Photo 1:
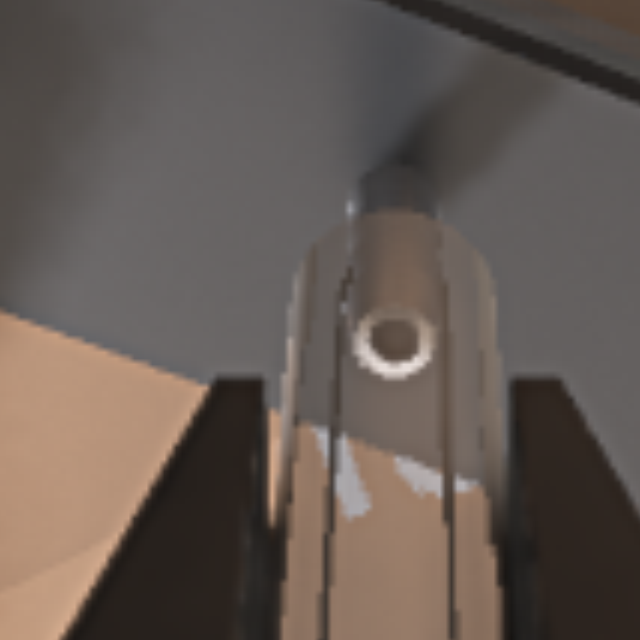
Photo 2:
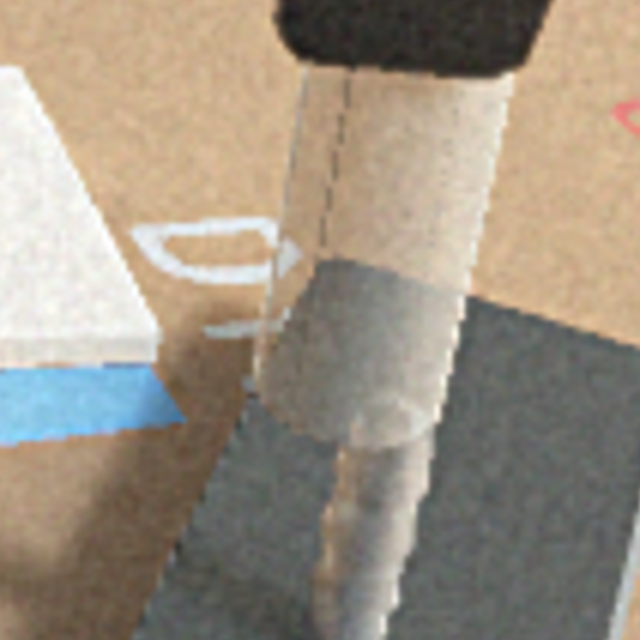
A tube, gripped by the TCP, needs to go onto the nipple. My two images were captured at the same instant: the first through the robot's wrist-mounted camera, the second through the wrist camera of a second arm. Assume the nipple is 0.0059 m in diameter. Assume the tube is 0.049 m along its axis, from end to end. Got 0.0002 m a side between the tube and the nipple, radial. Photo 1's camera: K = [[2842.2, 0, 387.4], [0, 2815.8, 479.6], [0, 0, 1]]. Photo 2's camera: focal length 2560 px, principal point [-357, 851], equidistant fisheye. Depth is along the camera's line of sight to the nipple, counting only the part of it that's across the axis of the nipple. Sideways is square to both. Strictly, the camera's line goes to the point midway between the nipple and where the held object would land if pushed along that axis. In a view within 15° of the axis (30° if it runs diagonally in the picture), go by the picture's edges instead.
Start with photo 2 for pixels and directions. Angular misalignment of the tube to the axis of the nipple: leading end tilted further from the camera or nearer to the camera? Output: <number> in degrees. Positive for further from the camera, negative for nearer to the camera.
1

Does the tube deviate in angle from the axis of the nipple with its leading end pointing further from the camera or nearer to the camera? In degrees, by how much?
1° further

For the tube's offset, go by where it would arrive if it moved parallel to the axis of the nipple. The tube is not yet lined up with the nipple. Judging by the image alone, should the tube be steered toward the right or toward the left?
Toward the right

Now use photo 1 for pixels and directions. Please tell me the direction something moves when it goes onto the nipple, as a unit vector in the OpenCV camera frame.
[0.00, -0.51, 0.86]

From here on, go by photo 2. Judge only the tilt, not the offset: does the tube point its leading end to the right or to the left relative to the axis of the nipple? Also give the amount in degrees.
1° right

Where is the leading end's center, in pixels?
[345, 395]

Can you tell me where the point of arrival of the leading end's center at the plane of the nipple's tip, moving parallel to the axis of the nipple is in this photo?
[341, 414]

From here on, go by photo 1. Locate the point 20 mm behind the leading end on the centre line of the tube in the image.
[390, 474]

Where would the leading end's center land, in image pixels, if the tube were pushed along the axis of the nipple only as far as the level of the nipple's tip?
[393, 288]

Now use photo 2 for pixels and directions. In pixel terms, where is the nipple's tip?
[395, 417]

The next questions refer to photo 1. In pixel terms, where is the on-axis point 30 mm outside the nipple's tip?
[394, 632]

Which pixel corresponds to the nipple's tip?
[394, 341]

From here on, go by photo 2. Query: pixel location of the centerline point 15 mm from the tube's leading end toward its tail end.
[388, 178]

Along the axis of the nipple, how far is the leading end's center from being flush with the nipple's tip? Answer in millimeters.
1.4 mm

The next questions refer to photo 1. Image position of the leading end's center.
[393, 299]

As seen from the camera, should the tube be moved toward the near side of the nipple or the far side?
far
